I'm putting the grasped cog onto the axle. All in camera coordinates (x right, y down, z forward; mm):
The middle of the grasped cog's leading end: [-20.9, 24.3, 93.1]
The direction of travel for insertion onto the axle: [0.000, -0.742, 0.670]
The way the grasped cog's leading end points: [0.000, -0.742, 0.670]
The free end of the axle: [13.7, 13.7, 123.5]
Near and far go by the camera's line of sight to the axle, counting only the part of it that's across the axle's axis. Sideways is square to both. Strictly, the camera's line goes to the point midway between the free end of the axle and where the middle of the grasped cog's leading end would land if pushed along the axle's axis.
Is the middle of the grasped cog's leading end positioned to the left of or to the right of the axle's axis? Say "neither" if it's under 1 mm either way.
left
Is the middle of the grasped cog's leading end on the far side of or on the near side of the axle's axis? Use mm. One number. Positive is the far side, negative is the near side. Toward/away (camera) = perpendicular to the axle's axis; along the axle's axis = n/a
-14.1
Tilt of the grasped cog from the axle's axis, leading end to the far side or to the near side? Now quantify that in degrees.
0°
